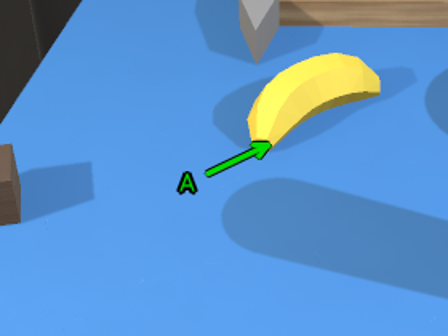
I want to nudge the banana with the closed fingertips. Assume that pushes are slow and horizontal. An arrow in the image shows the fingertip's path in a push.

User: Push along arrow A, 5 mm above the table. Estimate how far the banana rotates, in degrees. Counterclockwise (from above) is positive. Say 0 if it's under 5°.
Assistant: 0
